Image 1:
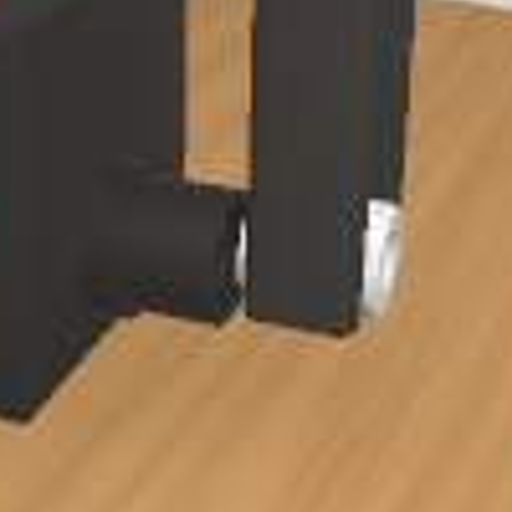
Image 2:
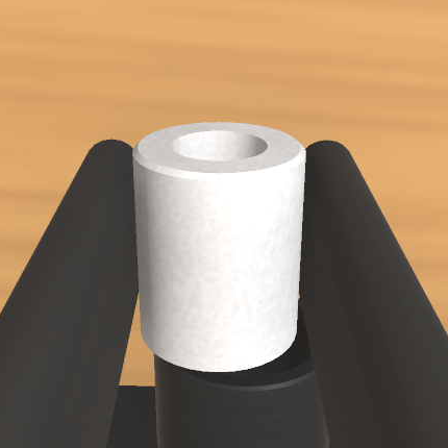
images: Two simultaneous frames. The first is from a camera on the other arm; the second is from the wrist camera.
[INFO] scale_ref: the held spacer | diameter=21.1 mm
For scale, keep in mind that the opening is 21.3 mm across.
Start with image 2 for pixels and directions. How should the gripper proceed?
Move the held spacer 4 mm to the right and 3 mm further from the camera. Then guide it straight in.

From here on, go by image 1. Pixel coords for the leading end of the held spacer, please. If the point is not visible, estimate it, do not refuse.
(256, 237)

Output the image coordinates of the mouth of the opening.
(233, 258)

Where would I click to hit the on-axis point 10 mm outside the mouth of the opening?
(285, 267)

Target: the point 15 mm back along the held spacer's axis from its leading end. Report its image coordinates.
(333, 251)

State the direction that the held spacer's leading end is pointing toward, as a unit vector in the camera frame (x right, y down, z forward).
[-0.89, -0.19, 0.41]

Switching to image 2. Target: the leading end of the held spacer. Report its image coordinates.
(218, 324)

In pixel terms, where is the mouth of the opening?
(244, 330)

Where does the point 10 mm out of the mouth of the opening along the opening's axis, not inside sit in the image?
(246, 268)

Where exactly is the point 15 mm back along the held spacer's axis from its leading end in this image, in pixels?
(219, 224)

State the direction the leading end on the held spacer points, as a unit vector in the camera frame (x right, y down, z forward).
[0.00, 0.92, 0.38]

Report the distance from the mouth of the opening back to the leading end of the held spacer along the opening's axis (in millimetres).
3

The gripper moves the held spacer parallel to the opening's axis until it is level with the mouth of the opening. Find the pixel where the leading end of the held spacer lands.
(218, 343)

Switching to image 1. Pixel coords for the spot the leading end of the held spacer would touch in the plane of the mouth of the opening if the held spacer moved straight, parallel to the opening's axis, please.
(240, 235)
